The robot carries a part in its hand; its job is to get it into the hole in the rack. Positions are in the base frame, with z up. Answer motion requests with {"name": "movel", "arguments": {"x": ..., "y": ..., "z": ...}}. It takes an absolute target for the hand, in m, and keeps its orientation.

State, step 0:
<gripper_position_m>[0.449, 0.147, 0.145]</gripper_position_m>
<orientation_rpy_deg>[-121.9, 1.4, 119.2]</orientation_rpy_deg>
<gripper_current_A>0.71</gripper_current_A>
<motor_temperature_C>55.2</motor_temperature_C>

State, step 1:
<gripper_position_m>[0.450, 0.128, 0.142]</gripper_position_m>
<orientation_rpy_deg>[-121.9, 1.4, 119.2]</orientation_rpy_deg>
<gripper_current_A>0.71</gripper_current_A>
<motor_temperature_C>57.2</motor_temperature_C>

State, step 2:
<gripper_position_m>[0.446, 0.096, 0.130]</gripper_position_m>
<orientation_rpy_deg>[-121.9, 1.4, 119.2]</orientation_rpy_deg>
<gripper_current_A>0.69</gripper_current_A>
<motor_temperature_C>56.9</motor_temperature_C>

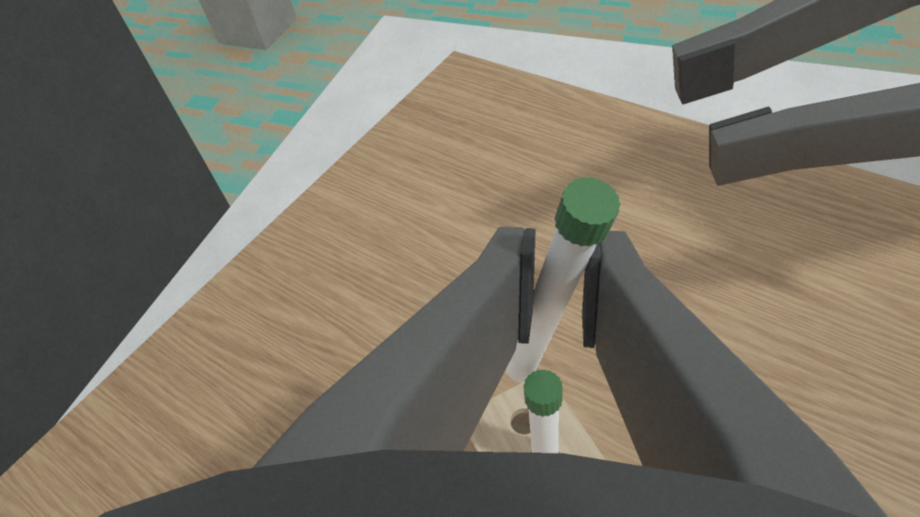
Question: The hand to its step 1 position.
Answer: {"name": "movel", "arguments": {"x": 0.450, "y": 0.128, "z": 0.142}}
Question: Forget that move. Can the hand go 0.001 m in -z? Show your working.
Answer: Now at [0.446, 0.096, 0.130]
Move by [0.000, 0.000, -0.001]
x: 0.446 + 0.000 = 0.446
y: 0.096 + 0.000 = 0.096
z: 0.130 - 0.001 = 0.129
So: {"name": "movel", "arguments": {"x": 0.446, "y": 0.096, "z": 0.129}}
